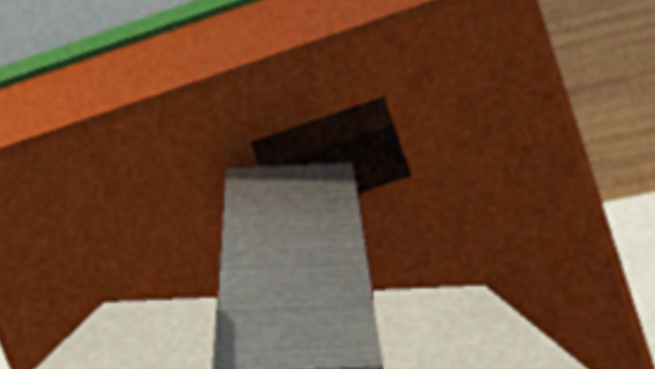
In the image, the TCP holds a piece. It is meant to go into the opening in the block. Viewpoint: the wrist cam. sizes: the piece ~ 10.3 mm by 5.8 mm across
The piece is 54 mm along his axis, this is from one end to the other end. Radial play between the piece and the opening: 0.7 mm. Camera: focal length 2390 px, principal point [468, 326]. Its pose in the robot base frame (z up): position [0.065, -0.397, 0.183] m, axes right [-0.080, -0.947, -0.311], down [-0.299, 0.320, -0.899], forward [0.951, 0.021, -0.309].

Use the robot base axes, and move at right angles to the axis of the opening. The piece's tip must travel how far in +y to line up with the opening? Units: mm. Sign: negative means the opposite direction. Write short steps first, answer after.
Move right ≈ 3.4 mm, along [0.00, -0.95, -0.31]
Move down in the image ≈ -2.9 mm, along [0.00, 0.31, -0.95]
y: 3.4 × -0.95 + -2.9 × 0.31 = -4.1 mm
Final answer: -4.1
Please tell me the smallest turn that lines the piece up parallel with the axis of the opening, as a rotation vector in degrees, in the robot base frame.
[0, 0, 0]
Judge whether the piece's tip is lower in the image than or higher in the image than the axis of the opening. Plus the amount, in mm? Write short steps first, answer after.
Tip at [291, 198], opening at [331, 158]
Gap along the axis ≈ 1.7 mm
Pushed straight in, it lands at [290, 193]
Its miss has a component of 33.7 px down in the image
Scale that way ≈ 11.67 px/mm
Offset = 33.7 / 11.67 = 2.9 mm
Final answer: lower, 2.9 mm
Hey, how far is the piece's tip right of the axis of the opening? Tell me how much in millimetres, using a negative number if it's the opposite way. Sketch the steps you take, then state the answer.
Tip at [291, 198], opening at [331, 158]
Gap along the axis ≈ 1.7 mm
Pushed straight in, it lands at [290, 193]
Its miss has a component of 41.3 px left
Scale that way ≈ 12.01 px/mm
Offset = 41.3 / 12.01 = 3.4 mm
Final answer: -3.4
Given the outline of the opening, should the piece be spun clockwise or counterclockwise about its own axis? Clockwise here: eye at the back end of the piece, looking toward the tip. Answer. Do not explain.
counterclockwise
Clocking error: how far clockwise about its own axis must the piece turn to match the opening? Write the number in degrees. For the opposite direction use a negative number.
-17
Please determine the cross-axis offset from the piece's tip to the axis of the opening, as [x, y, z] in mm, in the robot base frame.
[0.0, -4.2, 1.7]
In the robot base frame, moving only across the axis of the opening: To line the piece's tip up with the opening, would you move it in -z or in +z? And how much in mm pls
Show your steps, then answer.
Move right ≈ 3.4 mm, along [0.00, -0.95, -0.31]
Move down in the image ≈ -2.9 mm, along [0.00, 0.31, -0.95]
z: 3.4 × -0.31 + -2.9 × -0.95 = 1.7 mm
Final answer: +z, 1.7 mm
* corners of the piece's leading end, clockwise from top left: [232, 171], [347, 167], [349, 225], [235, 229]
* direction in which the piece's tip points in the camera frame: [-0.08, -0.30, 0.95]
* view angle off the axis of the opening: 13°
